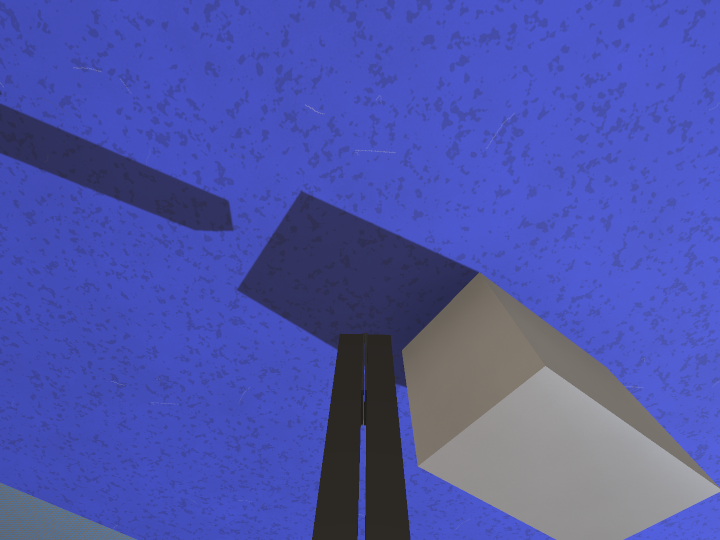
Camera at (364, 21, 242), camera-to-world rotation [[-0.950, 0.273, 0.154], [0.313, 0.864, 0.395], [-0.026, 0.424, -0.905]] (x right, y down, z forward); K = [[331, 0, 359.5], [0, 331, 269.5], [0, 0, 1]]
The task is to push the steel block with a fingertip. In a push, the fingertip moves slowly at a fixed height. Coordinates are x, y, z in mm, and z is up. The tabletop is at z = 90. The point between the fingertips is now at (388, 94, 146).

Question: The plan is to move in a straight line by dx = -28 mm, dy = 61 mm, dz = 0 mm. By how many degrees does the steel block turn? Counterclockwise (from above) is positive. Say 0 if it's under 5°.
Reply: 16

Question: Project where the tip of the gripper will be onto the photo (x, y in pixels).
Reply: (472, 445)

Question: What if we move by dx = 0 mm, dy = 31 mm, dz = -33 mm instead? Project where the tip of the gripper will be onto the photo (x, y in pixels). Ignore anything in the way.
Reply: (384, 353)

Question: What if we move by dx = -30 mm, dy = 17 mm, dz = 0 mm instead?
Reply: (455, 365)

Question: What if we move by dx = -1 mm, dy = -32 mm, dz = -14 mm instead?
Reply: (340, 254)

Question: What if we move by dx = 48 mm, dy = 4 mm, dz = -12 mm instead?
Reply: (259, 364)

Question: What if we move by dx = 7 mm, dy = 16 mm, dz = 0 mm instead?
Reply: (360, 384)

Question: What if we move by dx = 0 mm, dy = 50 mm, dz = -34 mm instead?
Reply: (395, 381)
